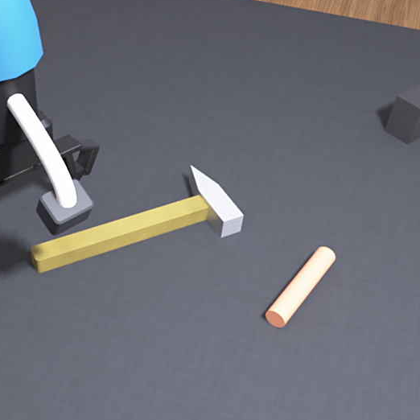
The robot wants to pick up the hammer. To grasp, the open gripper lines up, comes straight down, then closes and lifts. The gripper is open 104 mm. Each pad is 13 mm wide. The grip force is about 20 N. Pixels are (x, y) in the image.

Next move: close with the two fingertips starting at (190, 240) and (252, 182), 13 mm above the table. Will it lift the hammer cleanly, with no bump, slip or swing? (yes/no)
yes
